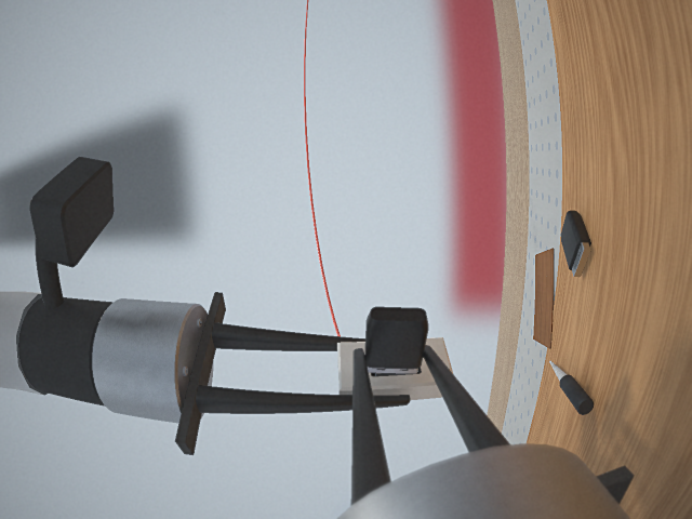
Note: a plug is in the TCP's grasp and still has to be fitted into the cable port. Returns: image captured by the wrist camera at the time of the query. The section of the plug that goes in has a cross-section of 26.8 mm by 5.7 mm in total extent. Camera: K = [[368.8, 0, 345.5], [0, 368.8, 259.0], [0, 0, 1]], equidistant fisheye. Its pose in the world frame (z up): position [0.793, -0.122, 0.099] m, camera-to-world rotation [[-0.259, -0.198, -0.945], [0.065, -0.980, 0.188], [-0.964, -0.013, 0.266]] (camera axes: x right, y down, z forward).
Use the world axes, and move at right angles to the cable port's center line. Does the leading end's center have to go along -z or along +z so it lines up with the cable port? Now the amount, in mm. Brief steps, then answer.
Move right ≈ 2.2 mm, along [-0.11, -0.11, -0.99]
Move to the far side ≈ 4.7 mm, along [-0.66, 0.75, 0.00]
z: 2.2 × -0.99 + 4.7 × 0.0 = -2.2 mm
Answer: -z, 2.2 mm
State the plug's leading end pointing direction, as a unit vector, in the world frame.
[-0.68, -0.72, 0.13]
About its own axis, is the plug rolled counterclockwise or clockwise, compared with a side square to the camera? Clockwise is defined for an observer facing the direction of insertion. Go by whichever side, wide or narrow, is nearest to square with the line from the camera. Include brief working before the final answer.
Across its leading end, its midline runs from (366, 368) to (417, 369)
Square to the camera, that would run from (366, 366) to (417, 372)
So it's rolled about 7° counterclockwise
Answer: Counterclockwise
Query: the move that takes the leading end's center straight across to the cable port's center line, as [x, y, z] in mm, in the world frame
[-3.4, 3.3, -2.2]
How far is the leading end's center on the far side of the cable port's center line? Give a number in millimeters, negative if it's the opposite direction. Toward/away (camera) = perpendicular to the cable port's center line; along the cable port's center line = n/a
-4.7
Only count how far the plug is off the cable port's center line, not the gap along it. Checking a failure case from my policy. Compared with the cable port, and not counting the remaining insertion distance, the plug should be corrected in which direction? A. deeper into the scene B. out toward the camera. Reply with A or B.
A
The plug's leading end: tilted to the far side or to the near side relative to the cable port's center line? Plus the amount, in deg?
Near side, 6°
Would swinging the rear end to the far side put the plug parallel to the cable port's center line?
No
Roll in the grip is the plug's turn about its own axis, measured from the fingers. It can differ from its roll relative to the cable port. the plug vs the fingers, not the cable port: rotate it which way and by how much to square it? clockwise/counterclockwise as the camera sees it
counterclockwise, 6°
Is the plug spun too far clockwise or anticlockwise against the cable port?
clockwise
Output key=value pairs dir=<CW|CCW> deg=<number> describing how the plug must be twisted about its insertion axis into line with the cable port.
dir=CCW deg=6
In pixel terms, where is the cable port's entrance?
(395, 370)
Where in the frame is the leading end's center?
(391, 369)
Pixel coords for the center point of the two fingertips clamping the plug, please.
(392, 350)
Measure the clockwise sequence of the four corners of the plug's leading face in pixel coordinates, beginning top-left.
(366, 364), (416, 365), (417, 373), (366, 372)
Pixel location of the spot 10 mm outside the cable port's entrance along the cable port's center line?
(397, 359)
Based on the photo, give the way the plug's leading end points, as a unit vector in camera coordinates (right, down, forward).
[0.00, 0.84, 0.54]
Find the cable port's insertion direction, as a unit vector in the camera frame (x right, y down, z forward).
[0.00, 0.78, 0.62]
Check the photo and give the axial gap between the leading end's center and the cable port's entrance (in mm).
7.1 mm
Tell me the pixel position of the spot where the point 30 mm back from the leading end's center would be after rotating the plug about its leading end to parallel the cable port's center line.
(397, 332)
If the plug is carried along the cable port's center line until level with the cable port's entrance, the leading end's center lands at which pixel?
(390, 376)
